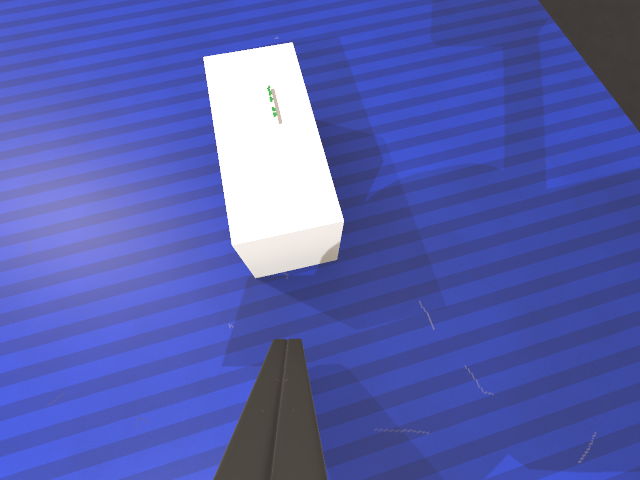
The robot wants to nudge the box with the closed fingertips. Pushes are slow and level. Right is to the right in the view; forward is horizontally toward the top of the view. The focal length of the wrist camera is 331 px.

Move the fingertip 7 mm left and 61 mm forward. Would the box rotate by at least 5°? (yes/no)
no

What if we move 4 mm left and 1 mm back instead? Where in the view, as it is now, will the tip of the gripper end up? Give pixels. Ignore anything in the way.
(278, 352)

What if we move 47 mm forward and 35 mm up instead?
(284, 197)

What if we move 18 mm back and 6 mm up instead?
(285, 404)

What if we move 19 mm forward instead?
(290, 301)
